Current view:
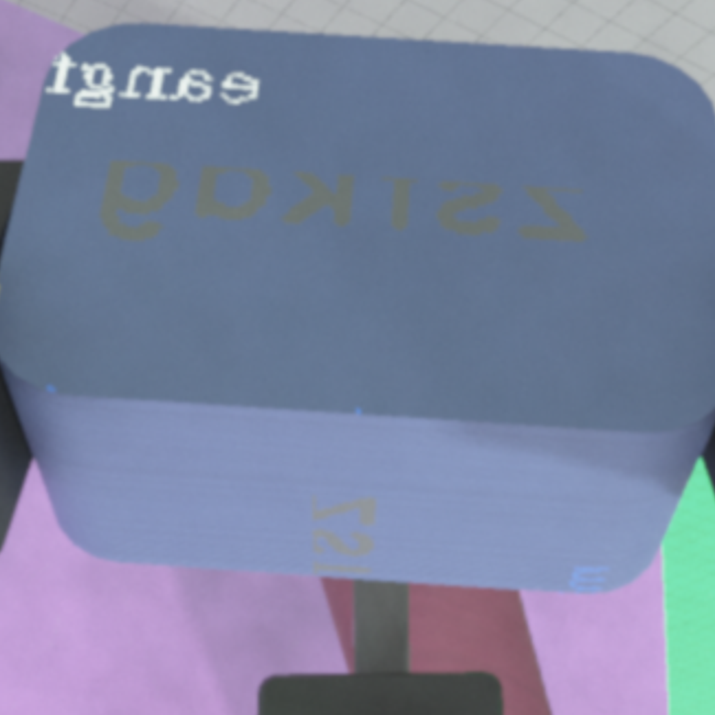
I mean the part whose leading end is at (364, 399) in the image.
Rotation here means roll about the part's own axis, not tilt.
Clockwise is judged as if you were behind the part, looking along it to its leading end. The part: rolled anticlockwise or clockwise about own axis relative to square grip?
Clockwise
